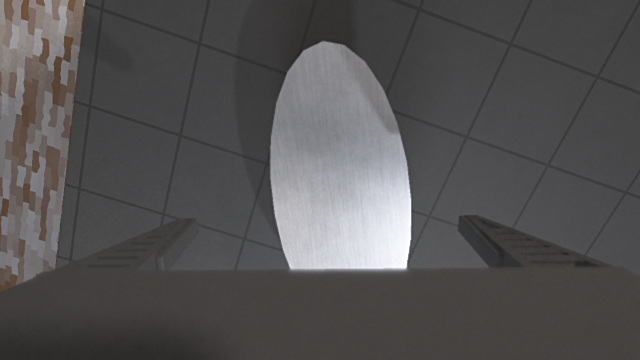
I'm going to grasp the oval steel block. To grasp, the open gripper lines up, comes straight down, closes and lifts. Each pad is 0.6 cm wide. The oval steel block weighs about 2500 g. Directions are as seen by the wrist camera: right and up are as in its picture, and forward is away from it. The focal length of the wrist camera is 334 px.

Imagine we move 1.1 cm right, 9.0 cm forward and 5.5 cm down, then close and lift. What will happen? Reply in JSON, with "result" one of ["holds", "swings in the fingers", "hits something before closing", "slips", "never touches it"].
{"result": "slips"}

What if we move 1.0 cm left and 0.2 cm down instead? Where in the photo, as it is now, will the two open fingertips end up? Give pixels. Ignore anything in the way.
(173, 230) and (432, 227)

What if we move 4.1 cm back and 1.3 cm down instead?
(141, 297) and (524, 294)

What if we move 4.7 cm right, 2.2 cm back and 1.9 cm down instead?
(321, 294) and (638, 292)

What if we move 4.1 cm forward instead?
(227, 214) and (424, 212)

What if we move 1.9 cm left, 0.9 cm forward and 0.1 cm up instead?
(160, 219) and (401, 216)

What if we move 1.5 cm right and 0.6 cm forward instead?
(241, 223) and (490, 220)

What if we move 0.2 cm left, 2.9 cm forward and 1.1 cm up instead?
(215, 193) and (426, 190)

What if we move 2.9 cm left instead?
(123, 225) and (381, 222)
